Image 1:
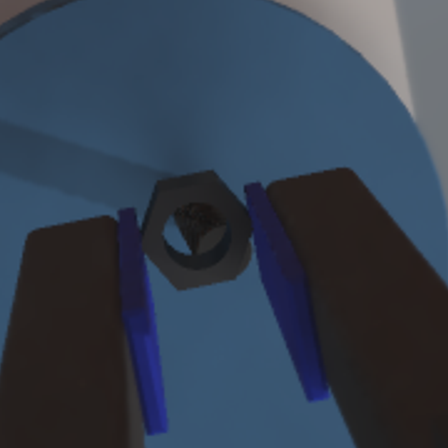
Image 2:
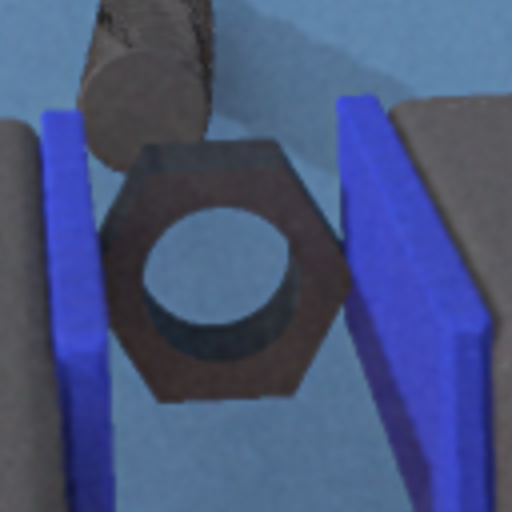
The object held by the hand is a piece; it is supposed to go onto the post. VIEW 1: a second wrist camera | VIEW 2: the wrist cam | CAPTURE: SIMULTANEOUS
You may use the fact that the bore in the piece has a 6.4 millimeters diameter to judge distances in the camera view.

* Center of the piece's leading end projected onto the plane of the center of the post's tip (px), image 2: (214, 221)
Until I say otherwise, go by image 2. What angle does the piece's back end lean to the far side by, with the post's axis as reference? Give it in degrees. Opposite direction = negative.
-1
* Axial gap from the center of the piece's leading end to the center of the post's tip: 4.3 mm
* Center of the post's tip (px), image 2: (143, 113)
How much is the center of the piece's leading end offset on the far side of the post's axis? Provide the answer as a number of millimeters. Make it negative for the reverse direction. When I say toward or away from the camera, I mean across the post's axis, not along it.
4.5
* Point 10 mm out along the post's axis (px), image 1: (242, 280)
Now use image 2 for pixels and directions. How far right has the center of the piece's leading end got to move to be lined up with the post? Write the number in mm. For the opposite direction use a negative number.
-3.5
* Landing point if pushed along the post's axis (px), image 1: (187, 211)
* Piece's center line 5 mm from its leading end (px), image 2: (221, 285)
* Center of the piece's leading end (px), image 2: (213, 250)
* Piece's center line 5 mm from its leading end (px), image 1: (197, 235)
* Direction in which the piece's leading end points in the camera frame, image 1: [-0.05, -0.08, 1.00]
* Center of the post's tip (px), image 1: (224, 252)
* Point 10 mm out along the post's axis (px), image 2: (135, 174)
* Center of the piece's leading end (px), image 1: (193, 222)
